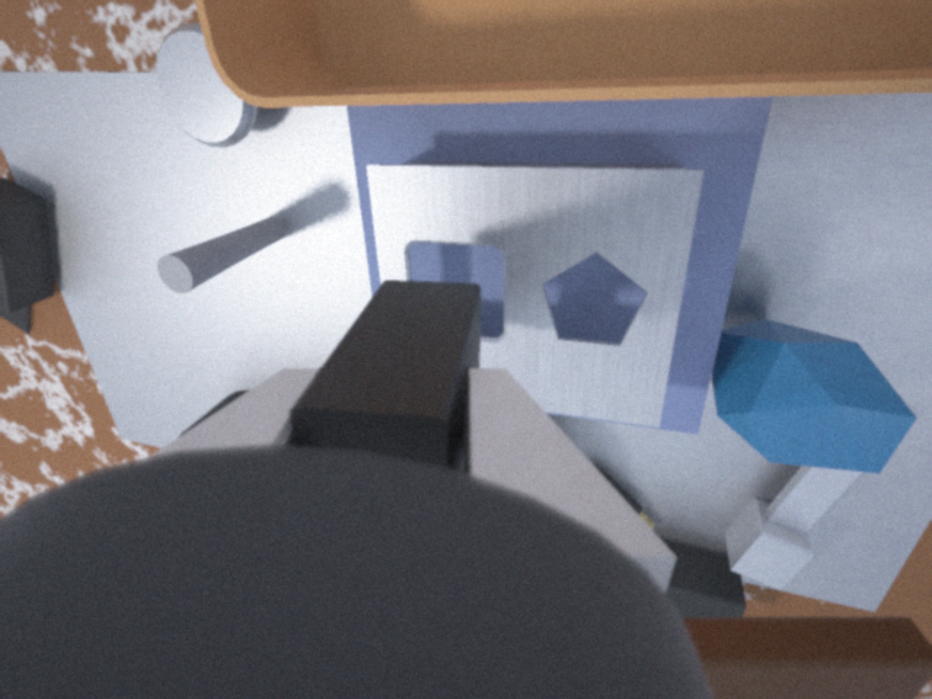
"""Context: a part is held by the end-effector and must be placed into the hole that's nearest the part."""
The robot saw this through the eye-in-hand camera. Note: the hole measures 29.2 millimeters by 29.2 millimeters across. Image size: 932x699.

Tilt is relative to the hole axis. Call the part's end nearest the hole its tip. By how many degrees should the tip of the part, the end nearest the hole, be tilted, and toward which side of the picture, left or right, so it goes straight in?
10° to the right
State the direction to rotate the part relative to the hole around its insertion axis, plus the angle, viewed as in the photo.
counterclockwise, 2°
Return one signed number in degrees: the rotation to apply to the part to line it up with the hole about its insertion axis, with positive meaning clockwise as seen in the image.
-2
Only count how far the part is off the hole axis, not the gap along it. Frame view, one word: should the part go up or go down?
up
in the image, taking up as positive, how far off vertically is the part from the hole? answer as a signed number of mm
-1 mm
